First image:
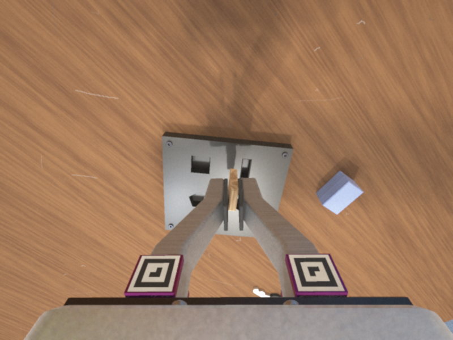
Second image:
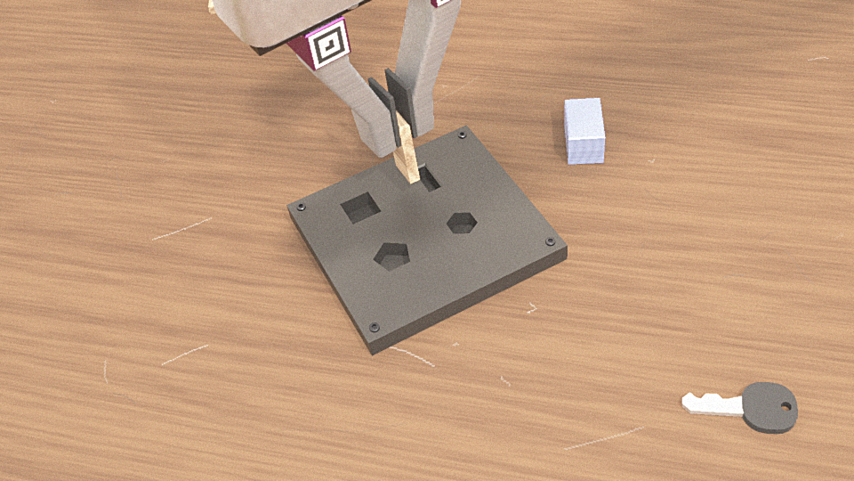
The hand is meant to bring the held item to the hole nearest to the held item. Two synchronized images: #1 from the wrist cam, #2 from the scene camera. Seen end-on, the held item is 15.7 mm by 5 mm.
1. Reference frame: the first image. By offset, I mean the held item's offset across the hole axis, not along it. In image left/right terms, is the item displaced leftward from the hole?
Yes
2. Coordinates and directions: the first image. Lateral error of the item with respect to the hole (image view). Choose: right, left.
Left
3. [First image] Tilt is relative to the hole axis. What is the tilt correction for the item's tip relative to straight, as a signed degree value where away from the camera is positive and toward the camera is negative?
-5°
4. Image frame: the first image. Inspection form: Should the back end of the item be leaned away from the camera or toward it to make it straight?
The back end should be leaned 5° away from the camera.
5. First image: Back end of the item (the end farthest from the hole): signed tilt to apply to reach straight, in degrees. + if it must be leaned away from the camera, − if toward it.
5°
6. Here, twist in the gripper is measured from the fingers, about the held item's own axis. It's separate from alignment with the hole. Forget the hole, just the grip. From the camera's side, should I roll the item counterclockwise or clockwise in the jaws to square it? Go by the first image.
counterclockwise
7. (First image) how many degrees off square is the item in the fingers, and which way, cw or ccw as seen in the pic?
8° cw
